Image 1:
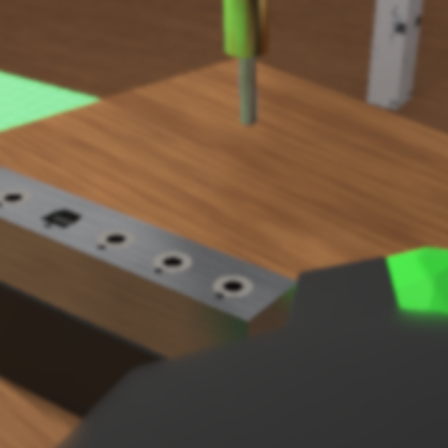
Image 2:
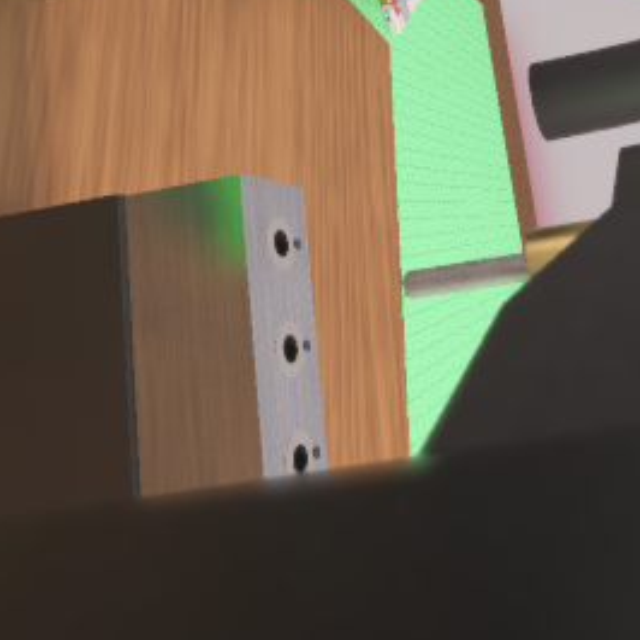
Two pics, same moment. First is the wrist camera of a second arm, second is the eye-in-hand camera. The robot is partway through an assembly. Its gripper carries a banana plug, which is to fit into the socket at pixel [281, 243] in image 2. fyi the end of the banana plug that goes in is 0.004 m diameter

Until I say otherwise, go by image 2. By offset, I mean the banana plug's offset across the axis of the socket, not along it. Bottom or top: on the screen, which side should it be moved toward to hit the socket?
top
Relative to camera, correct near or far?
Far
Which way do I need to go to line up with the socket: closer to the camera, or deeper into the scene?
Deeper into the scene.
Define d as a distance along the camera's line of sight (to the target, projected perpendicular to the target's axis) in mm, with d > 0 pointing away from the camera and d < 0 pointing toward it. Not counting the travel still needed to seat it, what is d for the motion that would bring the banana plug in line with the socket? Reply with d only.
23
